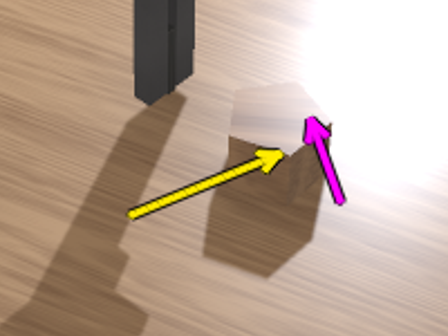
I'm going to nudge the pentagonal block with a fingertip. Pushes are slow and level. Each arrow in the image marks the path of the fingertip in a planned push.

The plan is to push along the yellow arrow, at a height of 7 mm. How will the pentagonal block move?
It slides along with almost no turn.
